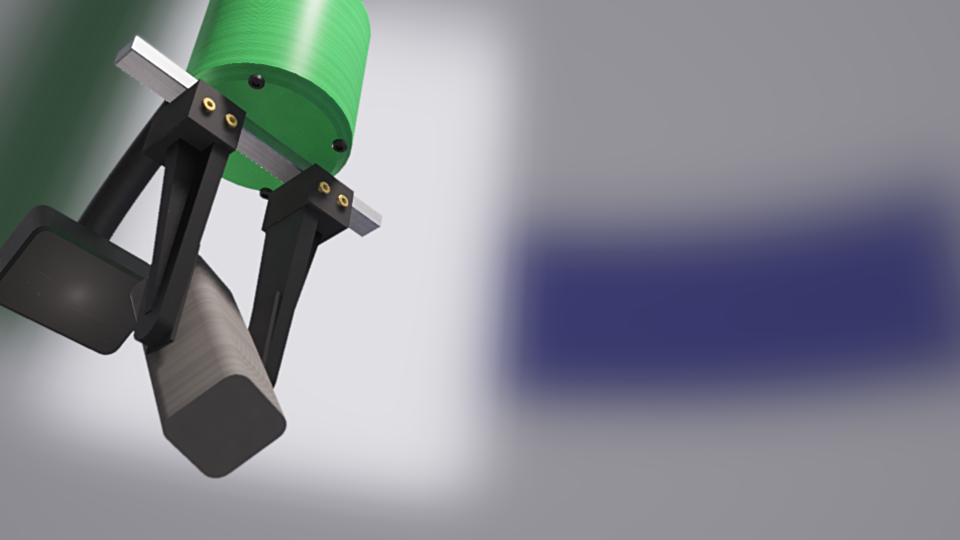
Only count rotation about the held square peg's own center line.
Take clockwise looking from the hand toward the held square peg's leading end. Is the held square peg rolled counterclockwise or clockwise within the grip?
Counterclockwise
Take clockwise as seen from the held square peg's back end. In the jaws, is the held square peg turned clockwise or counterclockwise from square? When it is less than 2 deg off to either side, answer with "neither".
Counterclockwise
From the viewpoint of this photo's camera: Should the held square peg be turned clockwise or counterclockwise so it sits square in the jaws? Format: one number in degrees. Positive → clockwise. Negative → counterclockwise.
-17
